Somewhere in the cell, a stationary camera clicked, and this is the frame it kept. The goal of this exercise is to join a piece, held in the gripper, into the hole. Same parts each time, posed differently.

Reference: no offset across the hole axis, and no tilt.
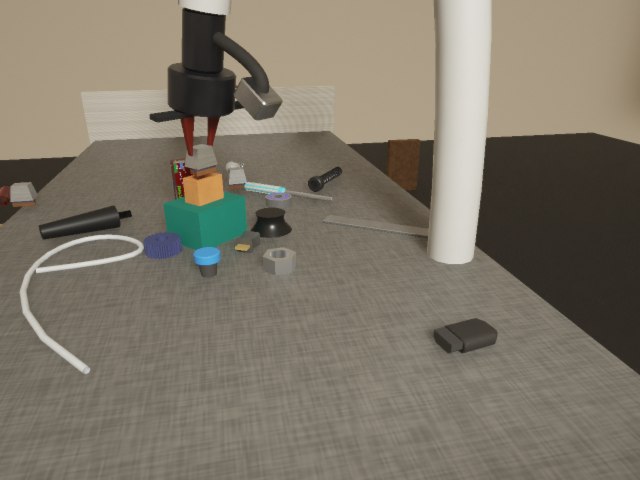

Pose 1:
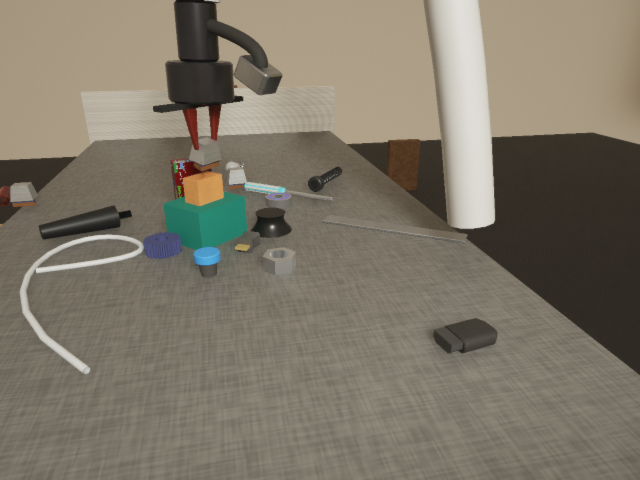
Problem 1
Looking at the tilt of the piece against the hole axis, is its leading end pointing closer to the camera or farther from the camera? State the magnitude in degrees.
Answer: 8 degrees farther
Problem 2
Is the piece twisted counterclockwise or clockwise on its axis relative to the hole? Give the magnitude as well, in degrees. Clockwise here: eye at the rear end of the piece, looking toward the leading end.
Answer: 4 degrees counterclockwise
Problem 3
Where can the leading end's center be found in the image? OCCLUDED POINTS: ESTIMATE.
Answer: [205, 166]
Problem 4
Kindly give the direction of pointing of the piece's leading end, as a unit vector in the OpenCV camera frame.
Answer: [-0.14, 0.86, 0.48]
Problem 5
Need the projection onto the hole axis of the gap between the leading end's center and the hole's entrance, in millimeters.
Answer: 10.2

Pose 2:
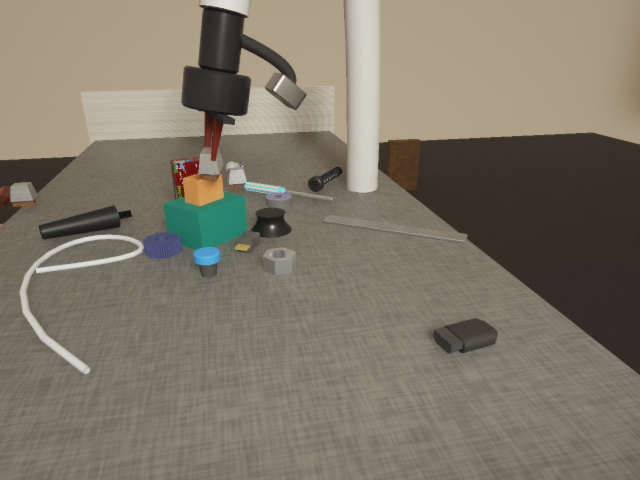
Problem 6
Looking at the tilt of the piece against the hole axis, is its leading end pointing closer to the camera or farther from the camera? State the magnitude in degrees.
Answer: 7 degrees farther
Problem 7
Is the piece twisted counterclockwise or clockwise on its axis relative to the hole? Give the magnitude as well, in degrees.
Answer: 35 degrees counterclockwise
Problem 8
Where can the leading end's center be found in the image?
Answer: [212, 176]
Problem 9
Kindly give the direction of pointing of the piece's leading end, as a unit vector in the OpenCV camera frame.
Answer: [-0.03, 0.86, 0.50]
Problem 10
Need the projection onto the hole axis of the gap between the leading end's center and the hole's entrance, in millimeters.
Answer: 2.2

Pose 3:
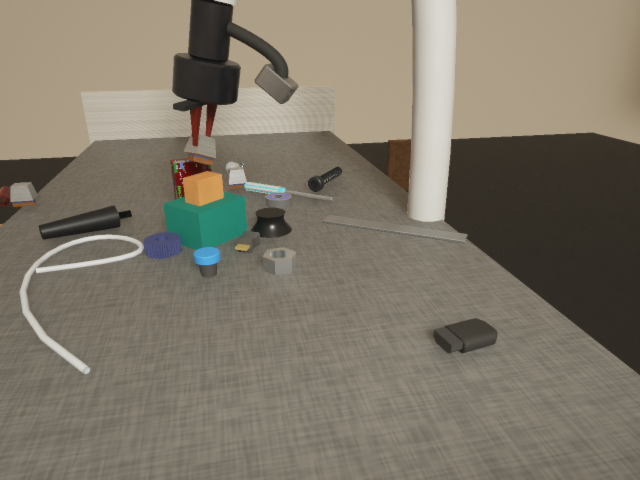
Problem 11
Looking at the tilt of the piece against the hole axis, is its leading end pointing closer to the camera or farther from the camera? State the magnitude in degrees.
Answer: 16 degrees closer
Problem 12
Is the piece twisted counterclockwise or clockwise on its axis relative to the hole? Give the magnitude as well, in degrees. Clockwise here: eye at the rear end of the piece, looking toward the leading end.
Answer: 2 degrees clockwise
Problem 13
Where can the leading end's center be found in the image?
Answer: [198, 162]
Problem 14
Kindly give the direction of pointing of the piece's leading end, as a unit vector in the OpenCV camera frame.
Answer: [-0.19, 0.98, 0.07]
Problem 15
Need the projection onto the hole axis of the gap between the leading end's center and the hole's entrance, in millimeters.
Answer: 15.3

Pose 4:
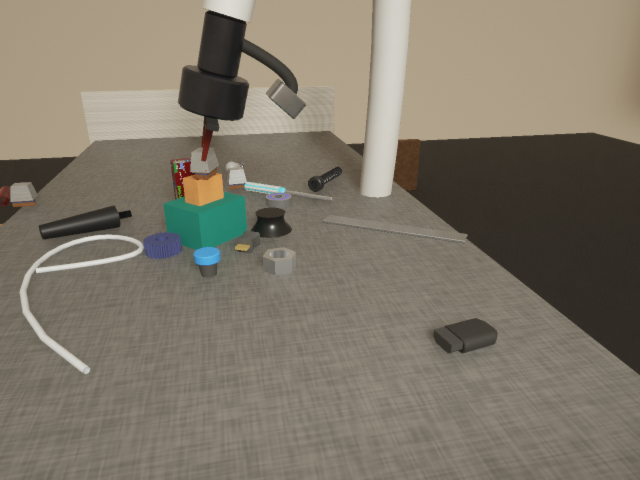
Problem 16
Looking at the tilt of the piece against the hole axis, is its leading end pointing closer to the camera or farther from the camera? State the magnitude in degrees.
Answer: 2 degrees farther
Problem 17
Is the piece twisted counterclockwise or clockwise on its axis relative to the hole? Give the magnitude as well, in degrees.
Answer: 24 degrees counterclockwise
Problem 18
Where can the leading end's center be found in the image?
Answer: [205, 176]
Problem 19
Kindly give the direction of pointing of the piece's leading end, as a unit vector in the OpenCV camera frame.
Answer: [0.02, 0.90, 0.43]
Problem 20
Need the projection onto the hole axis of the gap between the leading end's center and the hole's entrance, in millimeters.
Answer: 0.8

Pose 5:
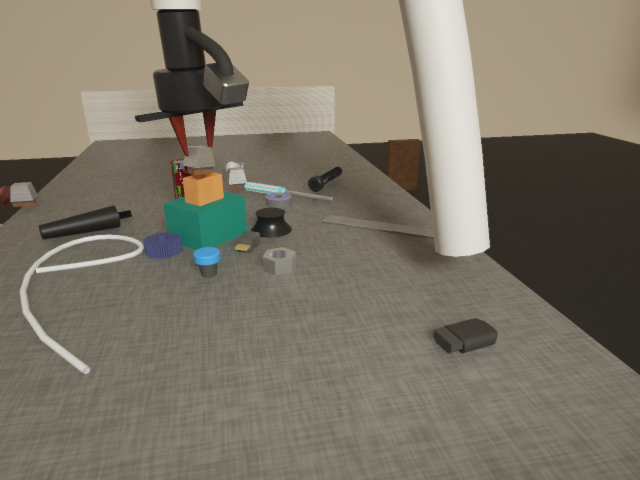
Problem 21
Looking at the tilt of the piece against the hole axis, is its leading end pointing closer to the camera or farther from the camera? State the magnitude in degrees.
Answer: 6 degrees closer
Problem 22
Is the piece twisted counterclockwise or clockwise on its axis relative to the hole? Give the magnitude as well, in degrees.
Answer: 1 degree counterclockwise
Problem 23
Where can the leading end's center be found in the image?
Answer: [199, 173]
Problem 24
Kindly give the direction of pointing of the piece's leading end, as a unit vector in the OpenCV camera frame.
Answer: [-0.07, 0.96, 0.28]
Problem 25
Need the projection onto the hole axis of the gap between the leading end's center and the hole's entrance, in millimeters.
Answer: 2.2

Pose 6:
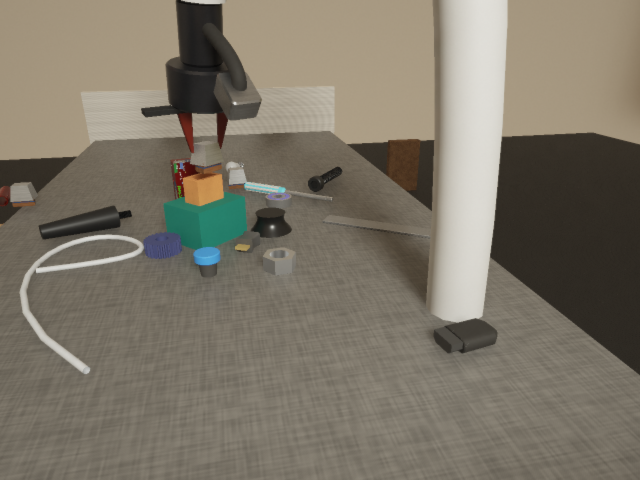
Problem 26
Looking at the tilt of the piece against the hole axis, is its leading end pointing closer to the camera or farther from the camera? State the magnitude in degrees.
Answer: 1 degree closer
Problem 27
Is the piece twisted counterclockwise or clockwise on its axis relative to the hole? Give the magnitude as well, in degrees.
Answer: 6 degrees counterclockwise
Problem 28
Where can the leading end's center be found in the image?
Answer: [207, 170]
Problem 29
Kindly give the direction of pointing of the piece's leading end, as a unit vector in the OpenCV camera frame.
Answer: [-0.02, 0.93, 0.37]
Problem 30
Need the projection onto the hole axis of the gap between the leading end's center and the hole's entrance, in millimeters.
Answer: 11.8
